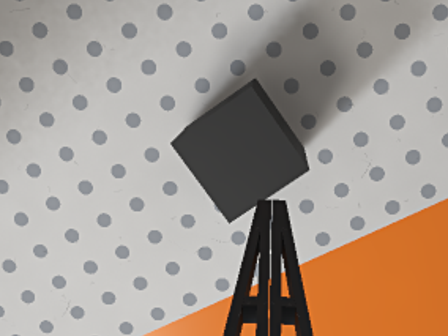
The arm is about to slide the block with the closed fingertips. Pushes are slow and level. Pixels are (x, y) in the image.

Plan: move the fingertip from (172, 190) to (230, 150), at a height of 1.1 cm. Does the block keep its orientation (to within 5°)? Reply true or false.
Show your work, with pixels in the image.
In the image, it goes mostly right.
The center of mass is at (243, 146). Projected to the push's height, it's at (244, 140).
The push's line passes through the center of mass.
Pushing right, through the center of mass, slides it with almost no turn.
Answer: true
